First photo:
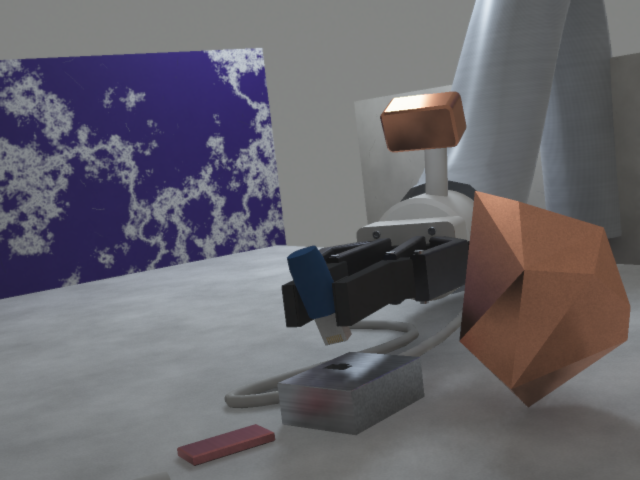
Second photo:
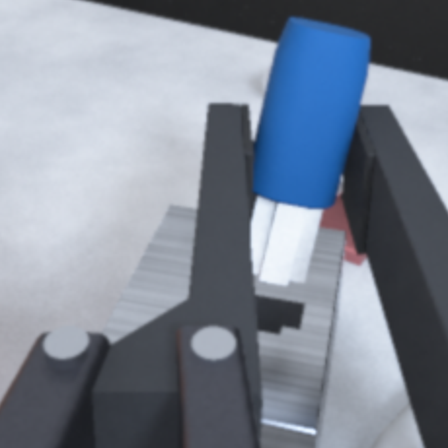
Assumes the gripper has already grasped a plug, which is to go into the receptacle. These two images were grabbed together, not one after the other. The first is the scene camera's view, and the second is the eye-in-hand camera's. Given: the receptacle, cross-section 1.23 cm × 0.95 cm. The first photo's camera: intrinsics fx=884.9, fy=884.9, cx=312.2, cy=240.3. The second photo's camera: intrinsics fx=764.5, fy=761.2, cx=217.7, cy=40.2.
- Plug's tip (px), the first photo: (338, 340)
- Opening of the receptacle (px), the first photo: (337, 367)
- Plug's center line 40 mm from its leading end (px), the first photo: (305, 262)
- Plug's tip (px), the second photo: (270, 269)
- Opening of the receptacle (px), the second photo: (270, 310)
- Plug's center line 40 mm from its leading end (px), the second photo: (321, 57)
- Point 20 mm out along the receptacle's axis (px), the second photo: (275, 222)
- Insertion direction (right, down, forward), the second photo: [-0.01, 0.93, 0.37]
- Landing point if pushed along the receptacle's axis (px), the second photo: (267, 321)
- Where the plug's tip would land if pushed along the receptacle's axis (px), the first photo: (341, 365)
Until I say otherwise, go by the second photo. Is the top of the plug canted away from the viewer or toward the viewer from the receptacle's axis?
Away
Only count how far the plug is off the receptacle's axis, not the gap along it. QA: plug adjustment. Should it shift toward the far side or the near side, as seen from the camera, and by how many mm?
Far side, 3.0 mm
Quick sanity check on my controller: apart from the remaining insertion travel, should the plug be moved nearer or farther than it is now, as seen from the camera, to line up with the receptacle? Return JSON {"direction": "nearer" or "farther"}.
{"direction": "farther"}
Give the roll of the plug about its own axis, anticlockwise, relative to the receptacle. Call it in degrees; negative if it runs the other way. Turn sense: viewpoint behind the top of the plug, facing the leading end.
14
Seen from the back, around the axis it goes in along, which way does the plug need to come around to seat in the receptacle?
Clockwise
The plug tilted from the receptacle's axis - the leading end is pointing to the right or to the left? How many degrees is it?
Left, 10 degrees
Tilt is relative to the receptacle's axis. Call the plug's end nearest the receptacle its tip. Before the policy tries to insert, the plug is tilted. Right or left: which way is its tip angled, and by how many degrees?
Left, 10 degrees
